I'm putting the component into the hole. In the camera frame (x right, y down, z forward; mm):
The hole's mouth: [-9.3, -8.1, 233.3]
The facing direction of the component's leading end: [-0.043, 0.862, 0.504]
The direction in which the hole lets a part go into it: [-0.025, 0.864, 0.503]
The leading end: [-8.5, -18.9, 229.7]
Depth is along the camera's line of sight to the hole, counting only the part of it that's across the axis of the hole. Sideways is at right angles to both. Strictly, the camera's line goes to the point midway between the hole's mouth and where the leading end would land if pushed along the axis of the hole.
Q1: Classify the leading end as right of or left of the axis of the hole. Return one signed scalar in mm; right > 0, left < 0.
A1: +1
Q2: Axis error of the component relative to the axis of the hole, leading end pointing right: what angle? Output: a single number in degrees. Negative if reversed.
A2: -1
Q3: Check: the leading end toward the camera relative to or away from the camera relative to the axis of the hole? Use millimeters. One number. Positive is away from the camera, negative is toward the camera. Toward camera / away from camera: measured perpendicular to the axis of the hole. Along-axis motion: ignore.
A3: +2
